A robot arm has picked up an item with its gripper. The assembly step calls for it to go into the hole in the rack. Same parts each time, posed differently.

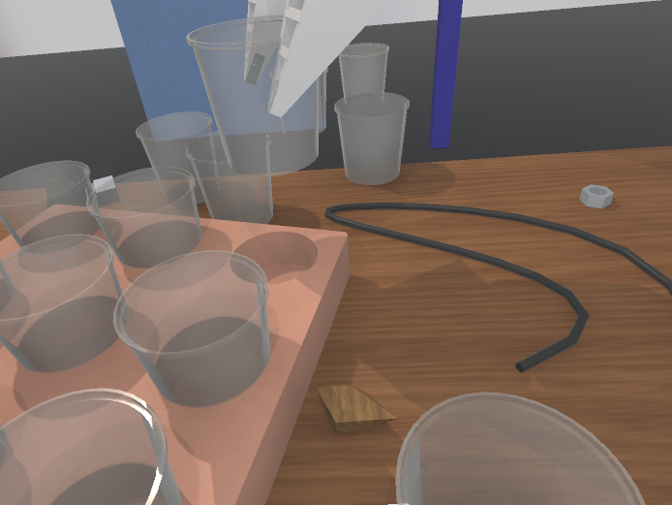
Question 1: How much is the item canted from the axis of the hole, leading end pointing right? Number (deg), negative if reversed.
0
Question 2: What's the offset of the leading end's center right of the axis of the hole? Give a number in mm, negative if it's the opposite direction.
7.8
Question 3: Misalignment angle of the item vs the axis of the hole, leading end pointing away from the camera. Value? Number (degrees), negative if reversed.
0
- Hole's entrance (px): [273, 255]
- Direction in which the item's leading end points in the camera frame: [0.08, 0.80, 0.59]
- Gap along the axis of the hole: 50.2 mm

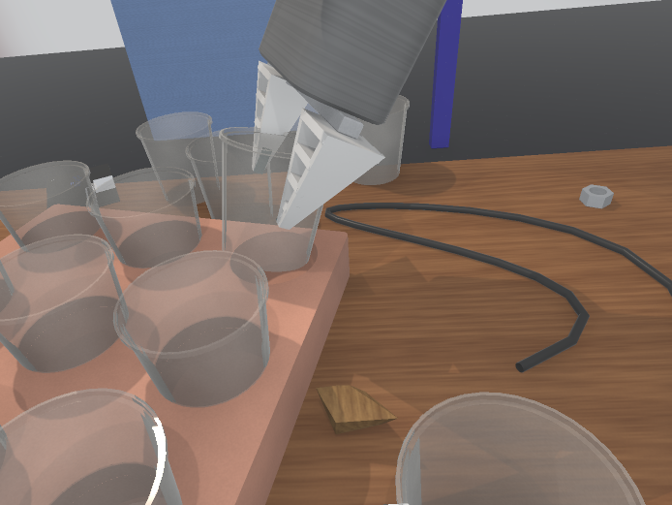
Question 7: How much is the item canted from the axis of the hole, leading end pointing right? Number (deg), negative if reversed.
-16
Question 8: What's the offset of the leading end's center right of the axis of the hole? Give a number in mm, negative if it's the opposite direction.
-3.5
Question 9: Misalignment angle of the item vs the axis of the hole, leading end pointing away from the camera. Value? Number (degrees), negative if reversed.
-10
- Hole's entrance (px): [273, 255]
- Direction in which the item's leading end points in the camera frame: [-0.16, 0.91, 0.39]
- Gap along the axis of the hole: 7.3 mm

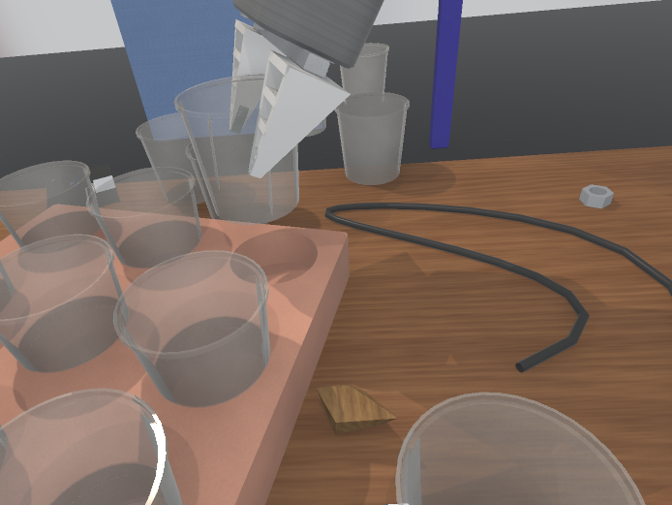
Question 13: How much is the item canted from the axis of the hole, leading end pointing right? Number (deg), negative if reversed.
0
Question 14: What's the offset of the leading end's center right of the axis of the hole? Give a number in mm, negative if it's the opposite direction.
-3.6
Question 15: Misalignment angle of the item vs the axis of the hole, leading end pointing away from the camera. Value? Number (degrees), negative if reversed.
0
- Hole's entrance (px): [273, 255]
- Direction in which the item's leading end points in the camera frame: [0.08, 0.80, 0.59]
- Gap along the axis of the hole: 25.2 mm

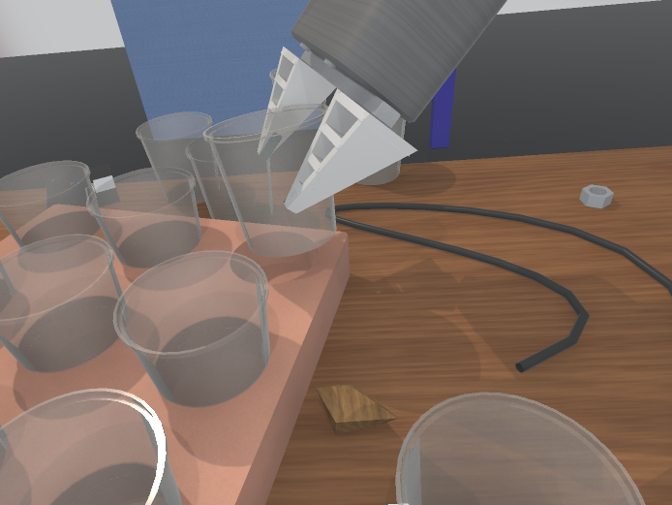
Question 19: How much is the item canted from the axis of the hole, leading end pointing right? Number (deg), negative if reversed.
4
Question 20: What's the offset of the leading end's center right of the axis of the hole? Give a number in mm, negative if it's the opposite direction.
10.8
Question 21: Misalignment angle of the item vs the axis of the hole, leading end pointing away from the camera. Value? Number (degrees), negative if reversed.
-10
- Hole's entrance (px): [273, 255]
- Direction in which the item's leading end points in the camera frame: [0.18, 0.87, 0.45]
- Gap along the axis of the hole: 17.0 mm

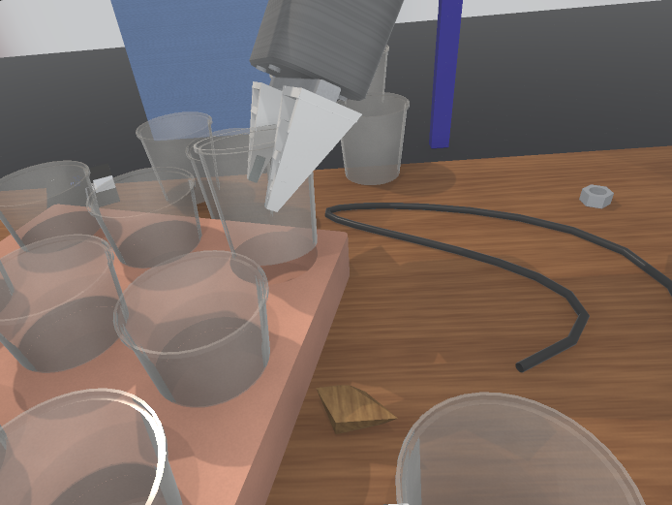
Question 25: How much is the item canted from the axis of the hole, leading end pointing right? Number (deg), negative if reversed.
1
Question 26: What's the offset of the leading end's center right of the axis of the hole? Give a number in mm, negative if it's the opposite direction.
1.4
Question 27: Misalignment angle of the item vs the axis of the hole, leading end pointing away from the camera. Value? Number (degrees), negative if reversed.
-12
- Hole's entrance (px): [273, 255]
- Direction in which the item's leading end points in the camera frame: [0.14, 0.90, 0.40]
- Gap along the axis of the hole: 7.7 mm

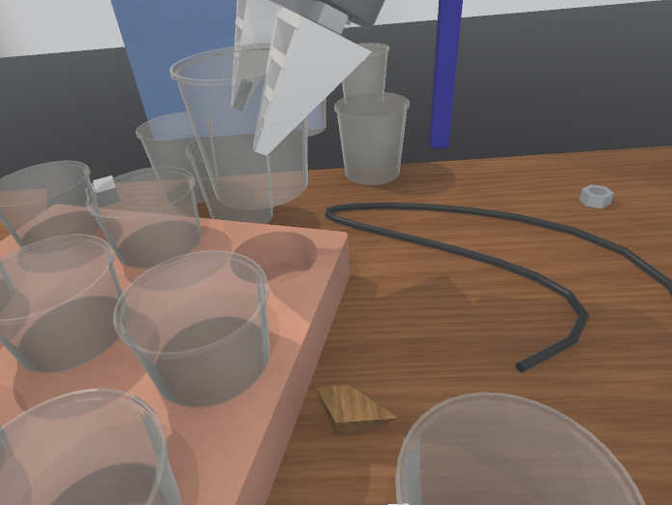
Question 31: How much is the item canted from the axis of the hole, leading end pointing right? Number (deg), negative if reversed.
0
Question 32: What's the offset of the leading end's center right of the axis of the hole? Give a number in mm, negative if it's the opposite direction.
0.0
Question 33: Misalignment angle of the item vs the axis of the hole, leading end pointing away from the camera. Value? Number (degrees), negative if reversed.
0
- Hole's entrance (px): [273, 255]
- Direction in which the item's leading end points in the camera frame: [0.08, 0.80, 0.59]
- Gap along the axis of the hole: 41.4 mm

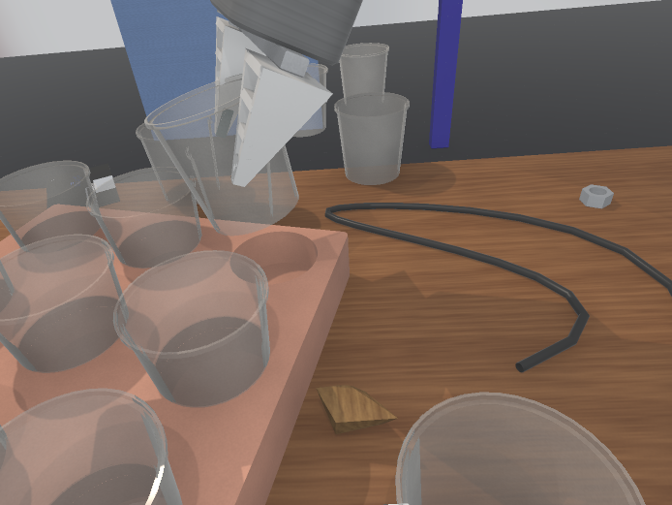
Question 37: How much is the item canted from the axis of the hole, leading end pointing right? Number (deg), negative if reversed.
12
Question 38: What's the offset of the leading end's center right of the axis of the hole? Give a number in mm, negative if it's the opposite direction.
-4.6
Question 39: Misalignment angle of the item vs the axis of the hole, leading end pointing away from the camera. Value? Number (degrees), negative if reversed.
-5
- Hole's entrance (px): [273, 255]
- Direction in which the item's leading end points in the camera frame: [0.30, 0.79, 0.53]
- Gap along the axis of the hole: 29.6 mm

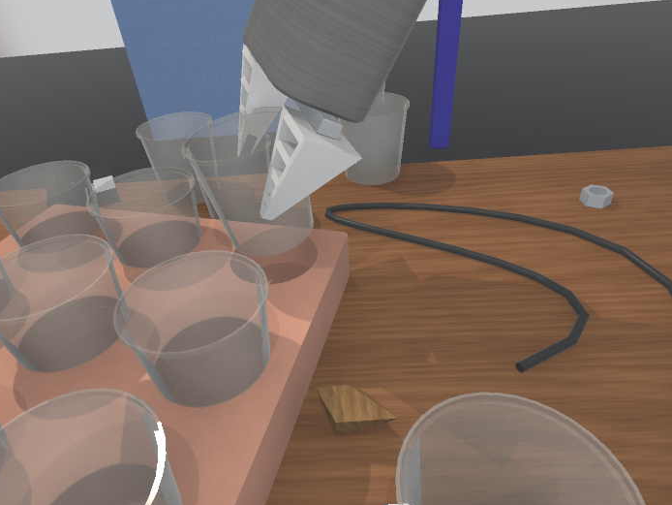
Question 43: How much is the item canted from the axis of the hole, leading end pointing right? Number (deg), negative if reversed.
8
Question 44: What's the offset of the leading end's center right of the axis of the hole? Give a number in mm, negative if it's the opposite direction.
1.9
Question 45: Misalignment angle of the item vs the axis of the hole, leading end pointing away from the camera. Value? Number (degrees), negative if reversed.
1
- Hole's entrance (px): [273, 255]
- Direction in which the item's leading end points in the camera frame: [0.21, 0.77, 0.60]
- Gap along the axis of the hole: 9.7 mm
